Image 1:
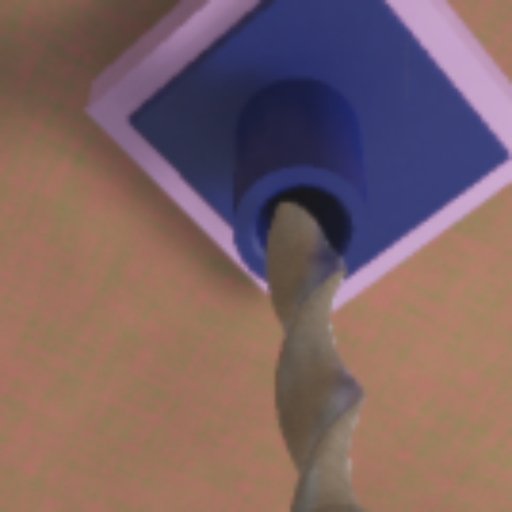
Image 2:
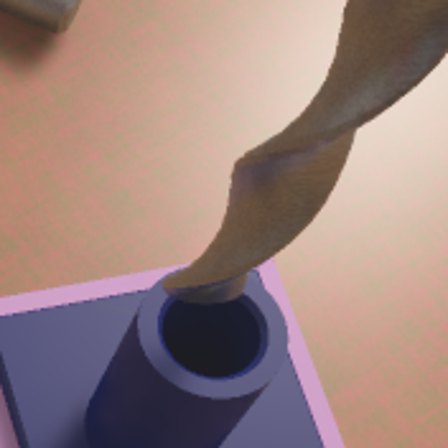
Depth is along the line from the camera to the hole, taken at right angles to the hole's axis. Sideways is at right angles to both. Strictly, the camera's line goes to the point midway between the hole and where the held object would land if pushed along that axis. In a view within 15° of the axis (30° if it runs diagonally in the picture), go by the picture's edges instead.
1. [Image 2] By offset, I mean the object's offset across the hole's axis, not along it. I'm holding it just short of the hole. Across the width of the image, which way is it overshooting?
To the left.

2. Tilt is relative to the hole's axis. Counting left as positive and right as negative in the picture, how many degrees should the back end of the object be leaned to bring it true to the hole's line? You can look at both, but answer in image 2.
3.4°

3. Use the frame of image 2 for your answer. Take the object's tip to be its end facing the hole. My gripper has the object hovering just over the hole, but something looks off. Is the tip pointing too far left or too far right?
Too far left.

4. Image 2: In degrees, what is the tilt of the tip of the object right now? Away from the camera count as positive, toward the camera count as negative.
-2.6°
